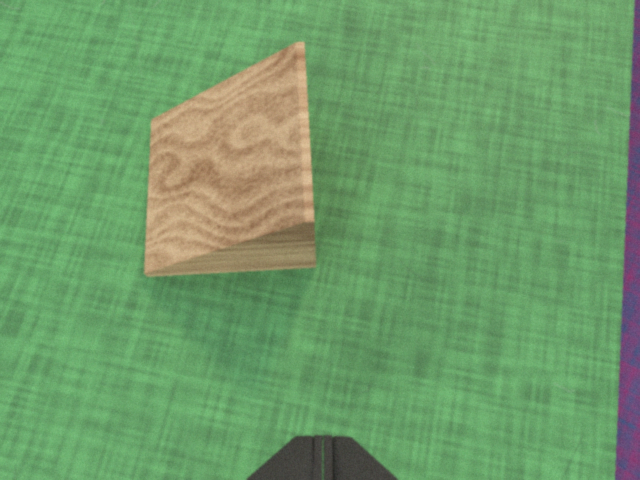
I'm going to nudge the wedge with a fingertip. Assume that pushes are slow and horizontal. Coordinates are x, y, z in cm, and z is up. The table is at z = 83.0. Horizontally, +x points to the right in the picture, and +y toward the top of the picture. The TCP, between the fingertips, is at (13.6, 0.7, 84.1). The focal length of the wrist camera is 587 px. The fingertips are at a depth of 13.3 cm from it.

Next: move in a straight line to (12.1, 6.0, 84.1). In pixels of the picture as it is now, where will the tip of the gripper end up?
(265, 226)

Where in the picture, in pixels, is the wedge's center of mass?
(249, 173)

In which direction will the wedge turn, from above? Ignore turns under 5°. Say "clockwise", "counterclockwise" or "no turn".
no turn

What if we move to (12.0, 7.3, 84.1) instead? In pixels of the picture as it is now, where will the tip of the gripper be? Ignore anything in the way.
(260, 180)
